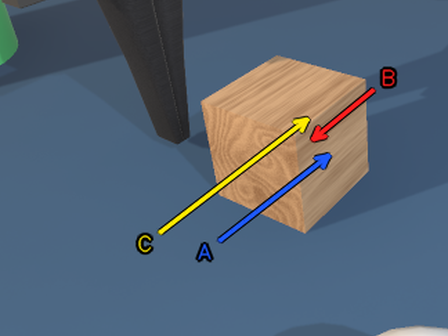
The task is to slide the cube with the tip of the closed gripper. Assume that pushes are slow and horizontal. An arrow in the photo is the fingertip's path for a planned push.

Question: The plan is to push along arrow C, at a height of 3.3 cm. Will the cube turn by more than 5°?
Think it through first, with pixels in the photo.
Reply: The push goes from (160, 232) to (307, 119).
In the photo, it goes mostly right.
The center of mass is at (290, 138). Projected to the push's height, it's at (286, 105).
The push's line passes below the center of mass.
Pushing right, below the center of mass, turns it counterclockwise.
Answer: Yes
